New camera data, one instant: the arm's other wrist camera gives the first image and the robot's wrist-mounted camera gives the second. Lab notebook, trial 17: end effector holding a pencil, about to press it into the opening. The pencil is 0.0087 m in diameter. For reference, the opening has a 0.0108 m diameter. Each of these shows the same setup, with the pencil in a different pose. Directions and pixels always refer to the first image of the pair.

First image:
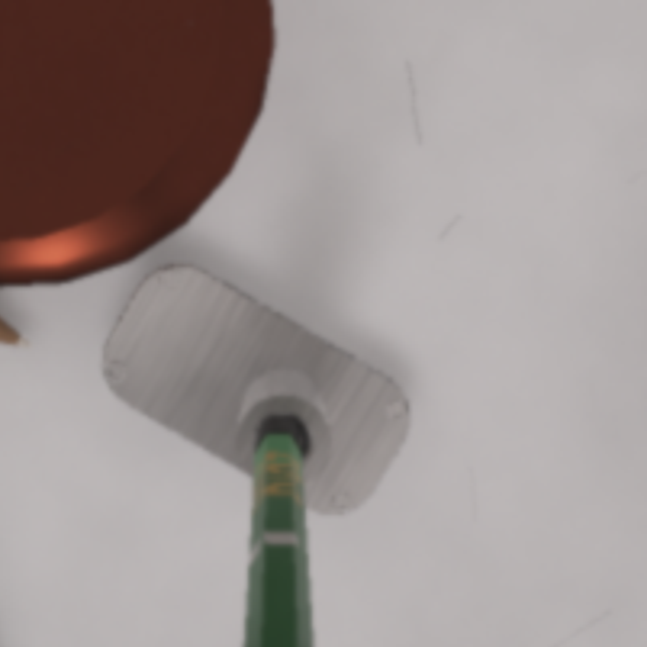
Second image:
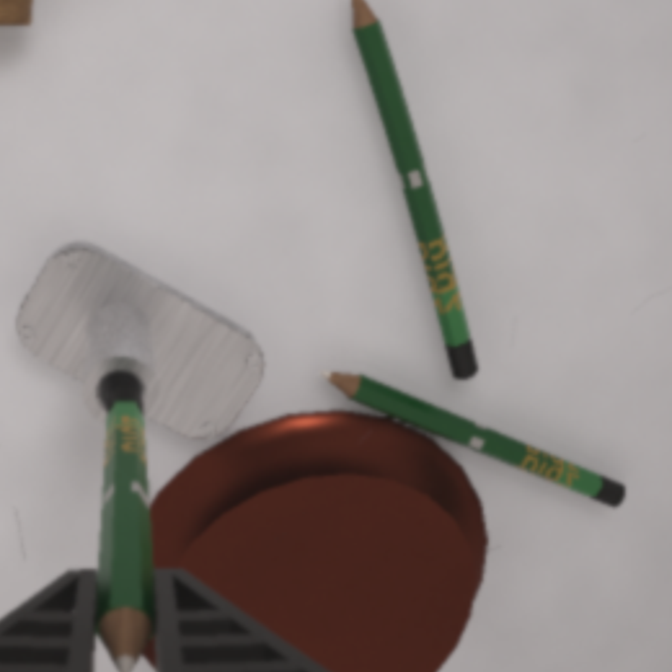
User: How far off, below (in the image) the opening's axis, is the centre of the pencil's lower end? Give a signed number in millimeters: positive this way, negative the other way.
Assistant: -1.7
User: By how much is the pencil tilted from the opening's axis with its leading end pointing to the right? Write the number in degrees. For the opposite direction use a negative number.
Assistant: -1

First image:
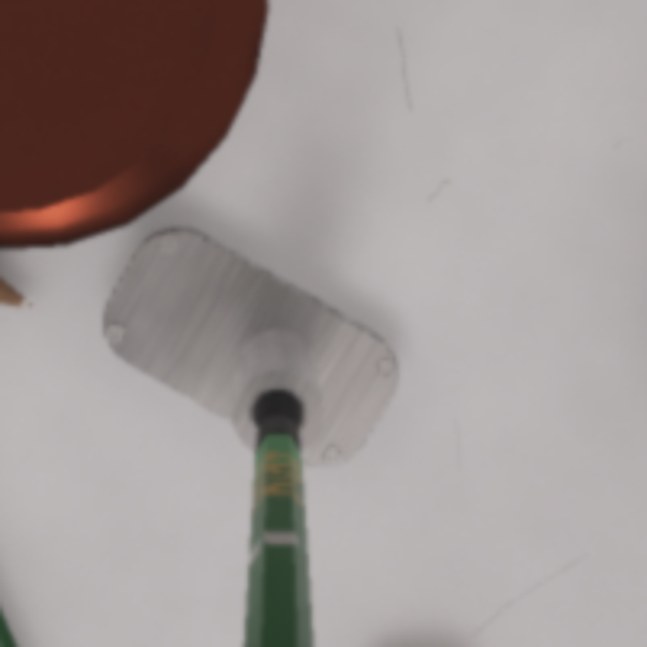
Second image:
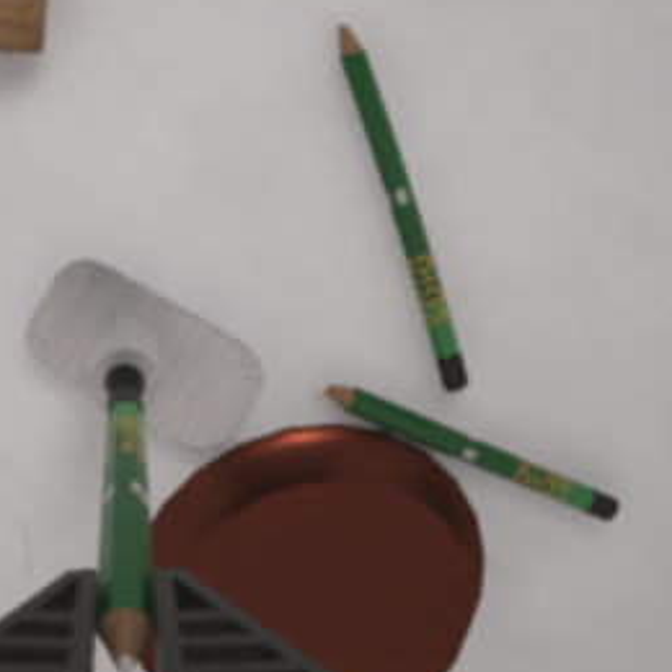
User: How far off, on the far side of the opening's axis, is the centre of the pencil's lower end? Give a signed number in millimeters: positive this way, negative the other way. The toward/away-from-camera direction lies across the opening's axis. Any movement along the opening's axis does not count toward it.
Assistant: 0.0
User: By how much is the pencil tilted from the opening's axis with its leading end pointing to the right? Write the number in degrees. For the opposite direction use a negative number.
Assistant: 0

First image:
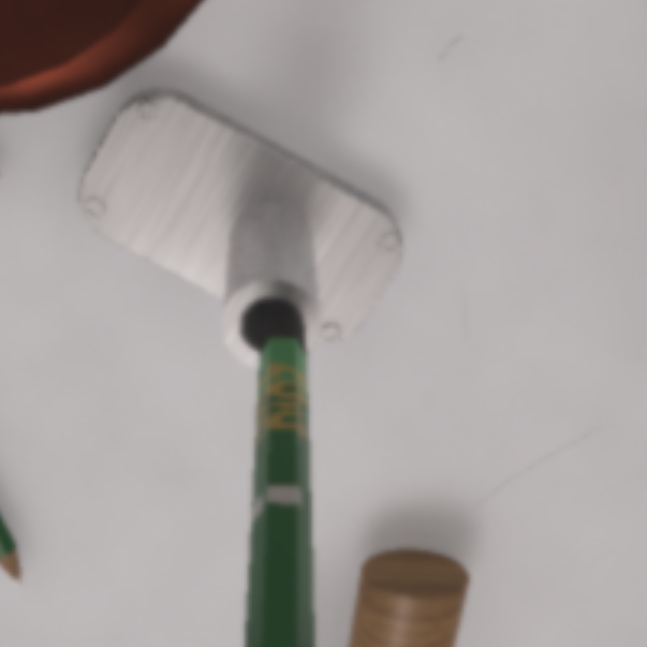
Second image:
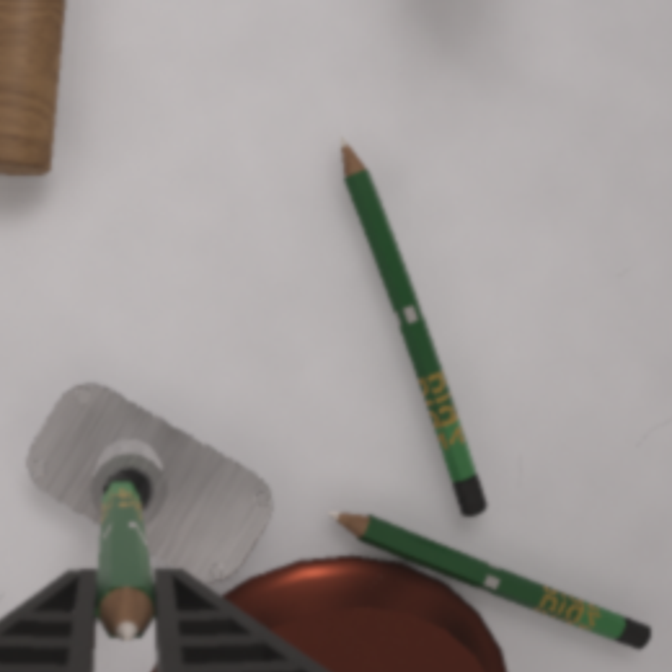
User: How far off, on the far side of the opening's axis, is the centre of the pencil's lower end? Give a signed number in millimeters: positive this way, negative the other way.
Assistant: 0.5
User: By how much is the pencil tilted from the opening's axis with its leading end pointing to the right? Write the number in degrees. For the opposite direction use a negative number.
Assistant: 1

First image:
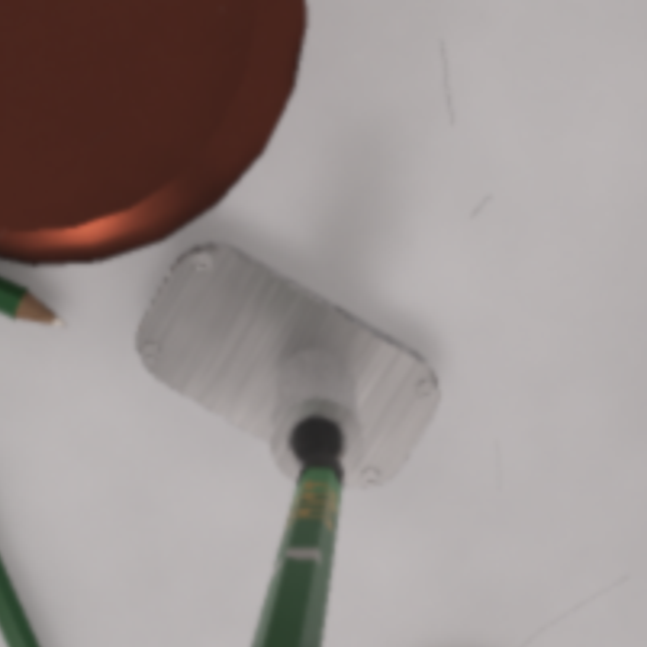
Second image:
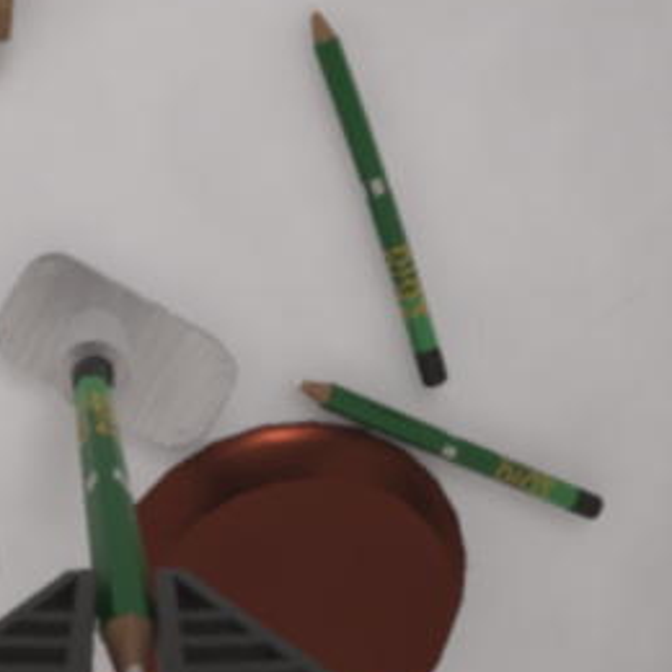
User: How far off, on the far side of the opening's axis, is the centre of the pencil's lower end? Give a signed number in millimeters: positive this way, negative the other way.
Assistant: 3.3
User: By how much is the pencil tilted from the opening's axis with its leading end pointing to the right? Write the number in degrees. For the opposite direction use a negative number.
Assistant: 3
